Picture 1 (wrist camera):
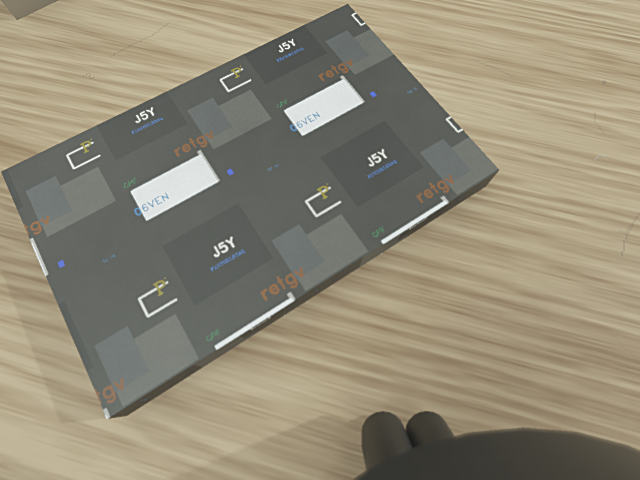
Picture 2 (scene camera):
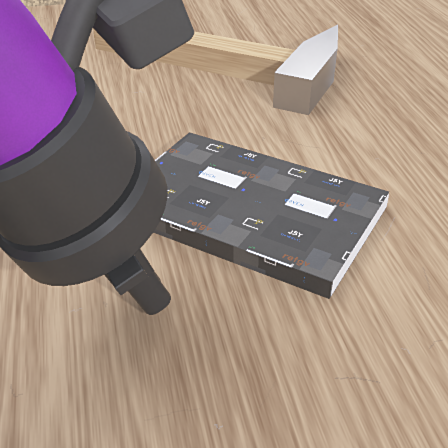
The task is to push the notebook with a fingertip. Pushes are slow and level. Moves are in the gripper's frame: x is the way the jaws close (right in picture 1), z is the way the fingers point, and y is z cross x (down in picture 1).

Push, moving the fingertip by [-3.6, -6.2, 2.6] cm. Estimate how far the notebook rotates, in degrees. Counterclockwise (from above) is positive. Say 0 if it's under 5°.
0
